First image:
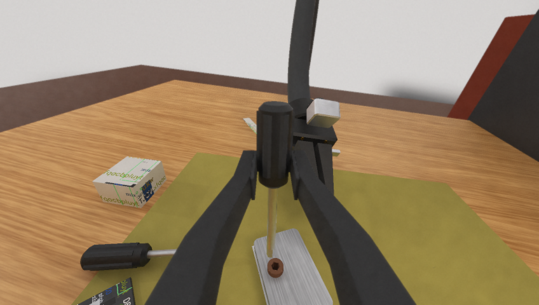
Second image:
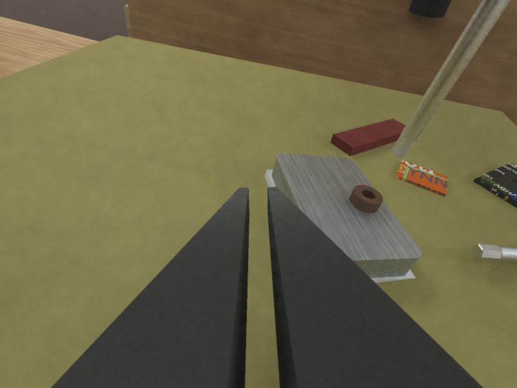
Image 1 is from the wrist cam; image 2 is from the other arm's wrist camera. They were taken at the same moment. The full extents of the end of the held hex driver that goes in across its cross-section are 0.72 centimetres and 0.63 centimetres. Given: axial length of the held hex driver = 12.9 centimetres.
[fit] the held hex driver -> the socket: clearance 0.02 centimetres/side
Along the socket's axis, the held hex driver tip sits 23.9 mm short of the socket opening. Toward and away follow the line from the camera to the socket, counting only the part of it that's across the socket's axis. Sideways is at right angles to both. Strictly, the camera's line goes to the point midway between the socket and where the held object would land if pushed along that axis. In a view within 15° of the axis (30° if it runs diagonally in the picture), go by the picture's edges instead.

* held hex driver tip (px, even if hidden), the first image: [270, 254]
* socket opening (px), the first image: [275, 265]
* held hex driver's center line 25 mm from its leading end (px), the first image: [271, 233]
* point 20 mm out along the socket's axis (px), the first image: [275, 254]
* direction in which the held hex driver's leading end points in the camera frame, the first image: [-0.02, 0.91, 0.41]
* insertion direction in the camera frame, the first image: [0.01, 0.83, 0.55]
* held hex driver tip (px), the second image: [398, 153]
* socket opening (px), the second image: [368, 193]
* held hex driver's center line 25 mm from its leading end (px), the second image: [428, 106]
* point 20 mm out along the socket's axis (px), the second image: [386, 160]
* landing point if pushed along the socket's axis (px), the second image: [375, 192]
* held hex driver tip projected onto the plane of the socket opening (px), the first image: [270, 268]
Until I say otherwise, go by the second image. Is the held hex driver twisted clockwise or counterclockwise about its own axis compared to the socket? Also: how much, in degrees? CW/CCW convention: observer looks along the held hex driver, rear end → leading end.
Hard to tell from this view: probably between 19° clockwise and 10° counterclockwise. A closer look or another angle would help.
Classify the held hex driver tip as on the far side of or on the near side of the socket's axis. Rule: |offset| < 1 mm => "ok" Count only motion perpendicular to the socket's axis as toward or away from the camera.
far side
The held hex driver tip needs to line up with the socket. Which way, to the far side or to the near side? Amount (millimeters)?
near side, 4.3 mm
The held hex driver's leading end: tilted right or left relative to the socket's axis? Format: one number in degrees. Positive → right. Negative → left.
-2
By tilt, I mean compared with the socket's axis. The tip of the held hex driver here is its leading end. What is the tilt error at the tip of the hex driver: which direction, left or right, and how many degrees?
Left, 2°
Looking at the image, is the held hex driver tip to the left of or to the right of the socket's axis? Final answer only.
right
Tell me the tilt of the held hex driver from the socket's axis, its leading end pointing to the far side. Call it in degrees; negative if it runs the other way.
9
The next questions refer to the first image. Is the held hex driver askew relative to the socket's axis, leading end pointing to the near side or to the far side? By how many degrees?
near side, 9°
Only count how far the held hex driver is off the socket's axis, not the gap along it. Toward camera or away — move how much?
2.7 mm away from the camera.
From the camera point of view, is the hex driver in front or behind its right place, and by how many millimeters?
In front, 2.7 mm
